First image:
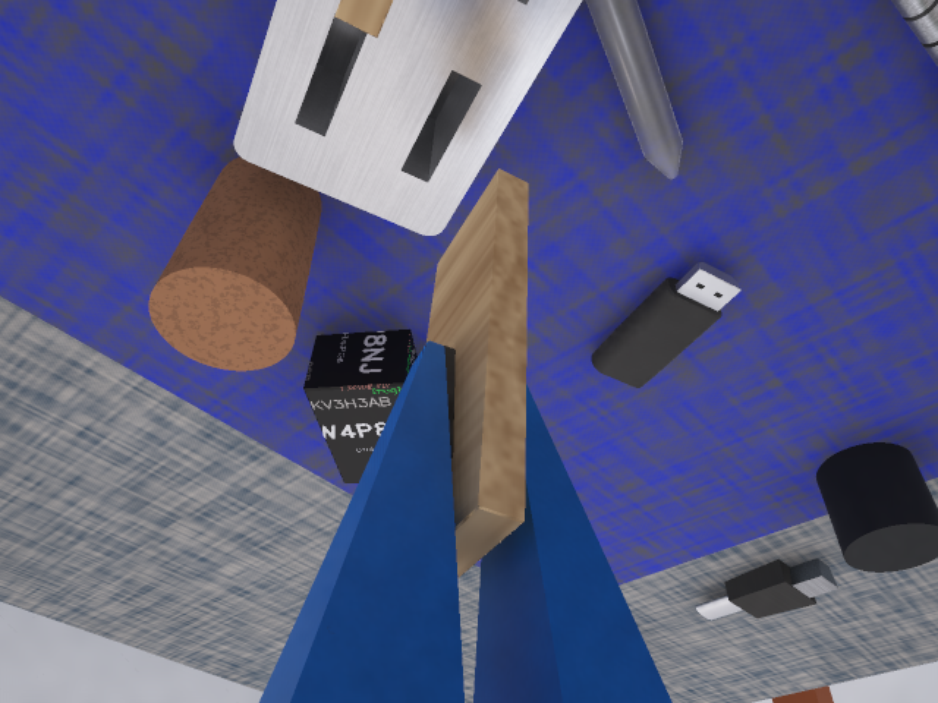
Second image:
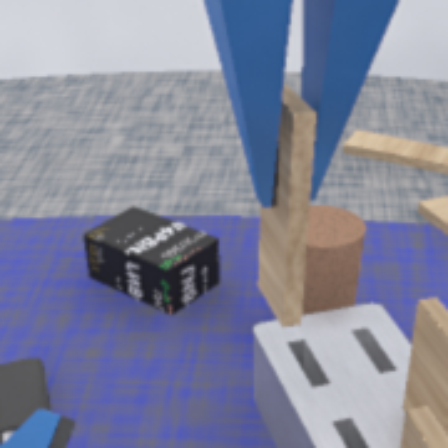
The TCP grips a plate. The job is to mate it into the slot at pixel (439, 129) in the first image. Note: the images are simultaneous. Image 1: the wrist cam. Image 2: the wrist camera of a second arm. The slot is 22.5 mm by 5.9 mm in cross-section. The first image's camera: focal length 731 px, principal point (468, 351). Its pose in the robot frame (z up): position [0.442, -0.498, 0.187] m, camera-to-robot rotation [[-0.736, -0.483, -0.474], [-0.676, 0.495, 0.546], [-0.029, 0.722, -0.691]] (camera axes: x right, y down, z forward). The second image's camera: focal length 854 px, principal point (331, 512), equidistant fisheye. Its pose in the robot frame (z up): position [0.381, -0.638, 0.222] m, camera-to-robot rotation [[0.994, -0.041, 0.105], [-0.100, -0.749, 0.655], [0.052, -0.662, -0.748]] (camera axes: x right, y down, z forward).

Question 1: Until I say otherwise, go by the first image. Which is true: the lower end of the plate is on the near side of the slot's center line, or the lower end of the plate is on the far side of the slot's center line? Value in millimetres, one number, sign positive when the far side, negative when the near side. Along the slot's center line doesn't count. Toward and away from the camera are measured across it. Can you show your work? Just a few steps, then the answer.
The first image: tip at (480, 224), slot at (439, 129)
The second image: tip at (278, 305), slot at (308, 362)
Let g be the gap along the axis, d the offset away from the first image's camera, and s the offset to the right in the first image
s ≈ 8.3 mm
In the first image it looks 14.1 mm out along the axis: 0.49 g + 0.87 d - 0.05 s = 14.1
In the second image it looks 15.7 mm out along the axis: 0.78 g + 0.44 d - 0.44 s = 15.7
Solving: g = 22.6 mm, d = 4.0 mm
Answer: 4.0

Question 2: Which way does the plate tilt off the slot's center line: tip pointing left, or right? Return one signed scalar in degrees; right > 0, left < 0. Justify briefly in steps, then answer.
Tip at (480, 224)
50 mm back along its center line: (459, 476)
If it were straight, that would be at (473, 477)
The difference has a component of 13.8 px left
At about 8.39 px/mm, that's 13.8 / 8.39 = 1.6 mm
Its tail end leans asin(1.6 / 50) = 2° that way, so its tip points right
Answer: 2
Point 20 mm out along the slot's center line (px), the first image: (432, 192)
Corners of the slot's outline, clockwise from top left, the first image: (451, 69), (482, 85), (428, 182), (400, 170)
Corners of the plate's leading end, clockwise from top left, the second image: (258, 286), (275, 283), (301, 325), (282, 328)
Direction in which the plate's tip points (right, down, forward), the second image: [-0.08, 0.68, 0.73]
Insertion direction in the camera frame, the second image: [-0.05, 0.66, 0.75]
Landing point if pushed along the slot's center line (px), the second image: (278, 367)
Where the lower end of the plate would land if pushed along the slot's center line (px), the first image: (482, 152)

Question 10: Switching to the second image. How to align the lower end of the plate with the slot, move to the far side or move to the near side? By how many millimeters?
Far side, 2.8 mm

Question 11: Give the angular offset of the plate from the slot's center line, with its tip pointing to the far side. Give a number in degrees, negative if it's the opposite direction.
-1
